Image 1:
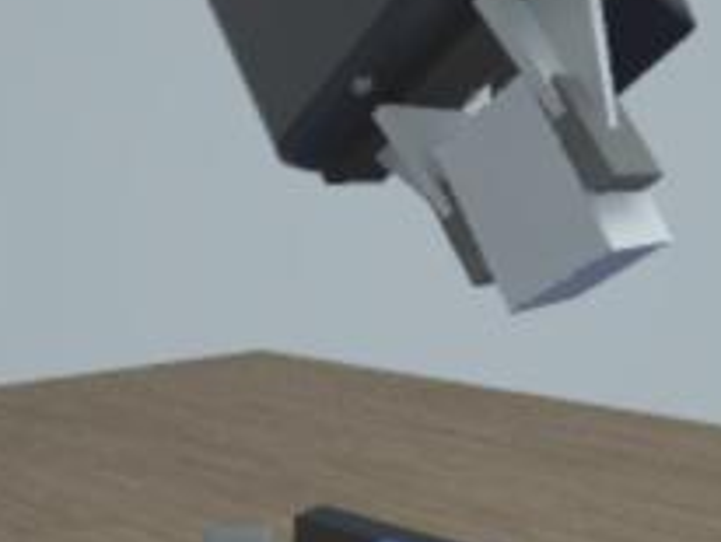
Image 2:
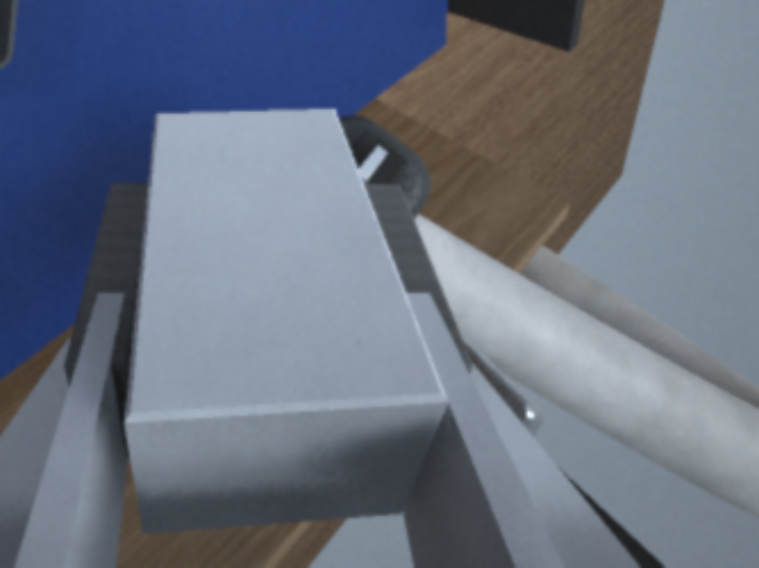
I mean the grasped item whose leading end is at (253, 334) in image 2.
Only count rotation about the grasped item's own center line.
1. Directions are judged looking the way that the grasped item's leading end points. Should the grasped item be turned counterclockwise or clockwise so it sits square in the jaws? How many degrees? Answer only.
Clockwise, 3°
